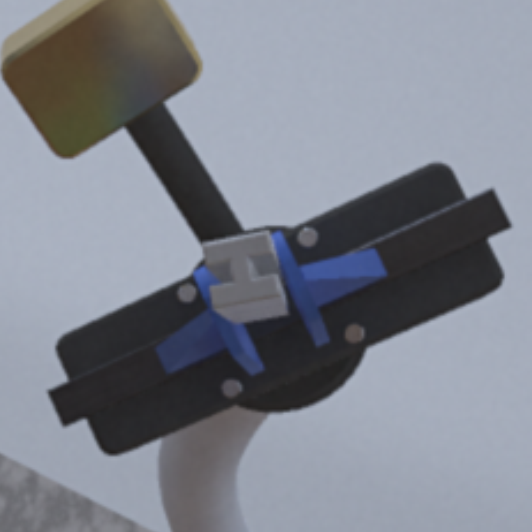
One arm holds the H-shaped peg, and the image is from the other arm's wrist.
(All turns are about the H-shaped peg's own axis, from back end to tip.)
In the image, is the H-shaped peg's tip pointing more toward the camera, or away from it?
toward

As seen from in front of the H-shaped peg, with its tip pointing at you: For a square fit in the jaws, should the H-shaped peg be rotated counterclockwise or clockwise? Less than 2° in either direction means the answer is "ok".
counterclockwise
